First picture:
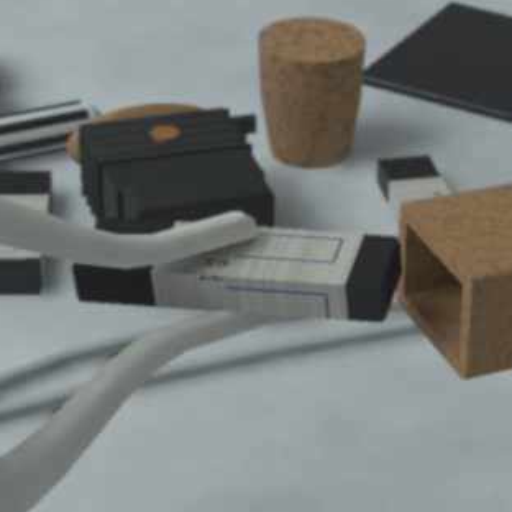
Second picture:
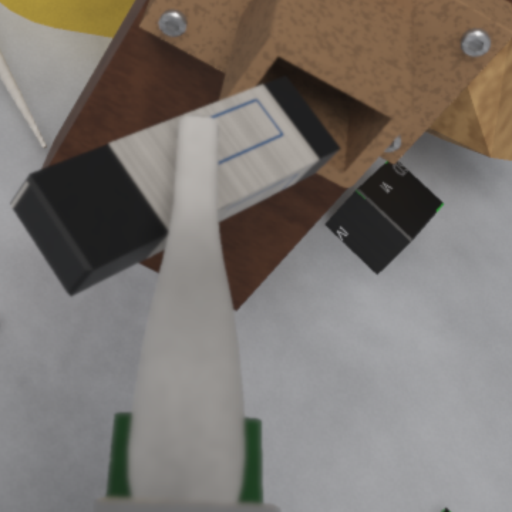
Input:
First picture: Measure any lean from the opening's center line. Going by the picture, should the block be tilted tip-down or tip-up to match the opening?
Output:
tip-up
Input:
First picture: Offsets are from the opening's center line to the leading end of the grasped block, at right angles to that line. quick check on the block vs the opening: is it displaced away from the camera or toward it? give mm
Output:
away from the camera, 0.9 mm
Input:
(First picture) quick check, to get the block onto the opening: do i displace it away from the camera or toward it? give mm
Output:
toward the camera, 0.9 mm
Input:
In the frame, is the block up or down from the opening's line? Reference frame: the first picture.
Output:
It's up from the line in the frame.
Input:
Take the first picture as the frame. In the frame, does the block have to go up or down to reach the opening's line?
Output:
It has to go down in the frame.
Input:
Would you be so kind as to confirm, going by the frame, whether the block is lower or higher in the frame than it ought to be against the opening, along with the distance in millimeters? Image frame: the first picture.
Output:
Higher, 3.2 mm
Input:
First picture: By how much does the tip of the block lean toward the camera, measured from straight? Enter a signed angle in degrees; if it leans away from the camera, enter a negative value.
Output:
33°
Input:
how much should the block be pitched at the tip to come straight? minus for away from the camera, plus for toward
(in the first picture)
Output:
-33°
